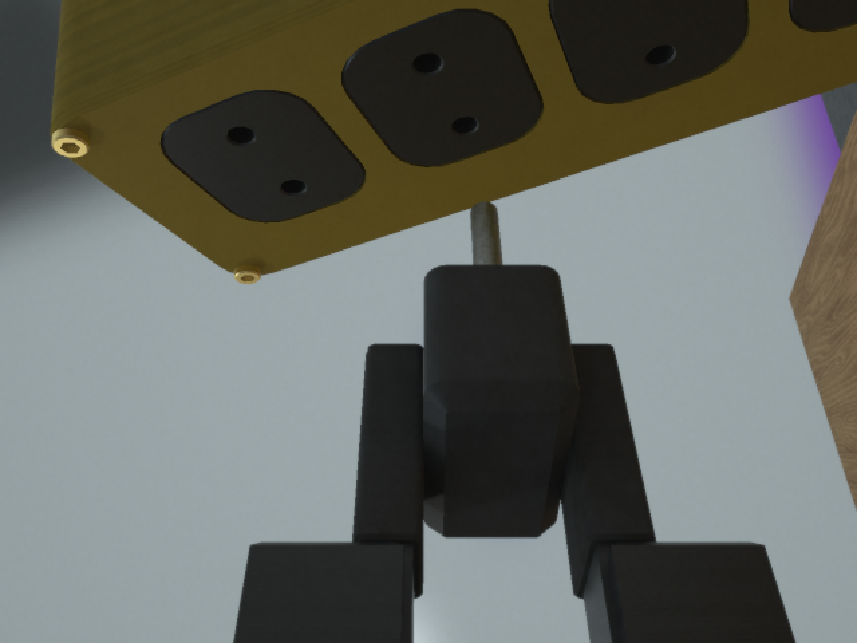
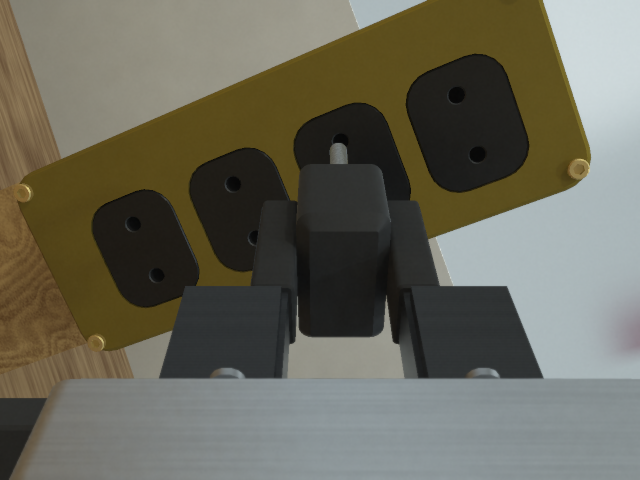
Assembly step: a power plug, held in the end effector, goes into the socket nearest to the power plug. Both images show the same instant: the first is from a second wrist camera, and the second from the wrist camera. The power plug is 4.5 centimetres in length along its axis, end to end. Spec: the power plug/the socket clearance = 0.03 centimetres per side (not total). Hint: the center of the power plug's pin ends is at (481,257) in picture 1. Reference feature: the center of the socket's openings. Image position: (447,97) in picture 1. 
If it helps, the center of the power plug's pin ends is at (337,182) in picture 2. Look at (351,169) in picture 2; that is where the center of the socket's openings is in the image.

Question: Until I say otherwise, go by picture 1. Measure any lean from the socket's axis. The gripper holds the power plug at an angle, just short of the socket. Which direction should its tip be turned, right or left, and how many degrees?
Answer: Left, 3.9 degrees

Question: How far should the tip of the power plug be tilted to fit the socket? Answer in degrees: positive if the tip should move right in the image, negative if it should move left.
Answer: -3.9°

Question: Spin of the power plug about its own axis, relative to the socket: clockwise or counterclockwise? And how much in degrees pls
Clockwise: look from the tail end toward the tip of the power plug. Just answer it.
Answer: Clockwise, 23.3 degrees

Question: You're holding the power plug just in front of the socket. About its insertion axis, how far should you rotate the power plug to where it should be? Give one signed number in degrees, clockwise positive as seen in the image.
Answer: -23.3°

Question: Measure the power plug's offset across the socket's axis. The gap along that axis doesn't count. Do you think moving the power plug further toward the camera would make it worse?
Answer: No

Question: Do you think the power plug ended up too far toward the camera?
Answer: No

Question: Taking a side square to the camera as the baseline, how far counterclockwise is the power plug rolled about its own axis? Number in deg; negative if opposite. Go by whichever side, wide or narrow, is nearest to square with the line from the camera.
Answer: -5.5

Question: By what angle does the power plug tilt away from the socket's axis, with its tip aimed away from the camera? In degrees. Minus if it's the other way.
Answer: 20.9
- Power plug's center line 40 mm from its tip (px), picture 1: (494,451)
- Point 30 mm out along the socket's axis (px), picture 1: (471,237)
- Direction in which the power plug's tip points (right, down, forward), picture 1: [0.00, -0.69, 0.72]
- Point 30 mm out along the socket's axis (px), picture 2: (343,183)
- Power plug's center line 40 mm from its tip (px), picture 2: (342,273)
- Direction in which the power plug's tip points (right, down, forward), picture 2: [0.00, -0.55, 0.83]
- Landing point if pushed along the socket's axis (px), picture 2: (348,167)
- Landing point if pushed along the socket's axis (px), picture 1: (453,99)
